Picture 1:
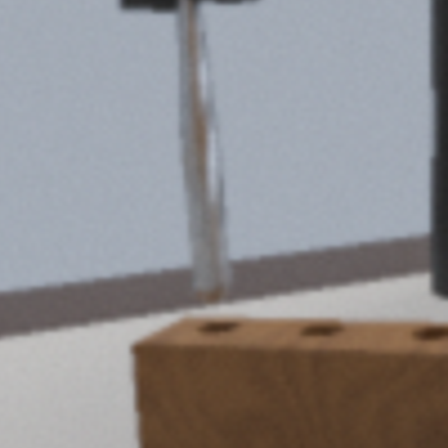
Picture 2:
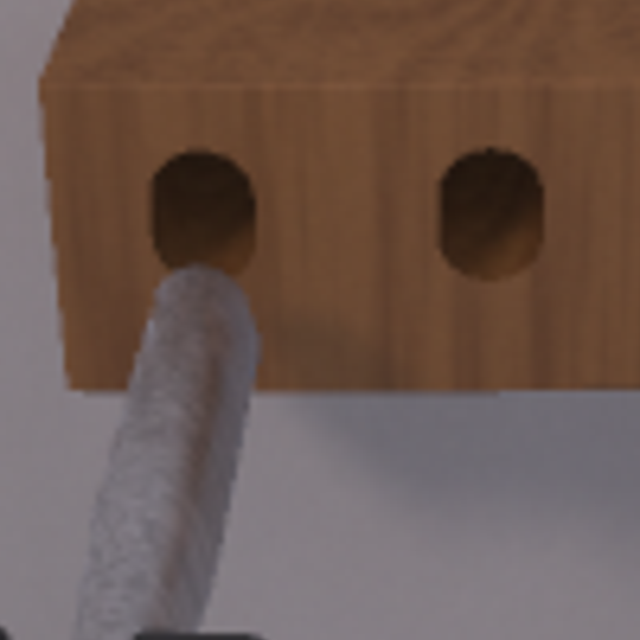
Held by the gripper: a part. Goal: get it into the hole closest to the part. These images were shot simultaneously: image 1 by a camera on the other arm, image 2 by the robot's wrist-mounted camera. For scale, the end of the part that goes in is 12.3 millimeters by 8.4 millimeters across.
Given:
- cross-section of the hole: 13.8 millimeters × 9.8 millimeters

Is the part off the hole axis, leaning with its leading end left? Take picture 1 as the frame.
No

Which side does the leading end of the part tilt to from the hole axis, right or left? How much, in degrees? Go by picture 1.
2° right

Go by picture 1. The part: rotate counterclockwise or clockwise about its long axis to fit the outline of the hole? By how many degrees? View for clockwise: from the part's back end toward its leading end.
12° clockwise

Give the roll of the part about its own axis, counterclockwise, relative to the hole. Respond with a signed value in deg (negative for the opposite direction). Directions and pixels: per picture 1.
12

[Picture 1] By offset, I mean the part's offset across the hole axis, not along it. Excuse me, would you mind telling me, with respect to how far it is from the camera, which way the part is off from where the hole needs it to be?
Too near the camera

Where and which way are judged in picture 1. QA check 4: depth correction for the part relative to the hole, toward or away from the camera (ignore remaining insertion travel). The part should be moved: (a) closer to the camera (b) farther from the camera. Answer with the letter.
b

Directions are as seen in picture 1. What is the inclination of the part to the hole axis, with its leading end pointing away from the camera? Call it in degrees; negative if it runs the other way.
-1

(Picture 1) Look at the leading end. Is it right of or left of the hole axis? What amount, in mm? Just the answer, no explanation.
0.7 mm left

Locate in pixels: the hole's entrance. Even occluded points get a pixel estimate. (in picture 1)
x=217, y=327

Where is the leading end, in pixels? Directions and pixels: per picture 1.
x=213, y=300

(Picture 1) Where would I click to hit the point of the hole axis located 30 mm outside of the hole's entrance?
x=211, y=203

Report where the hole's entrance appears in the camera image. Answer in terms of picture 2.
x=203, y=217

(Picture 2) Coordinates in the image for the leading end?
x=213, y=304

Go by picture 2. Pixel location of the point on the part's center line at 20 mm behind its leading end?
x=184, y=422

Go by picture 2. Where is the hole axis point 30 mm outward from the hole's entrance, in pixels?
x=168, y=386

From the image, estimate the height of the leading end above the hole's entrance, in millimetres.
7.5

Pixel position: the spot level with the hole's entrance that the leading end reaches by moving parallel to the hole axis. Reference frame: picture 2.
x=220, y=265

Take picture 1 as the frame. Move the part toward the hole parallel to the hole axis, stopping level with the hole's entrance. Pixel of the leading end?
x=215, y=331
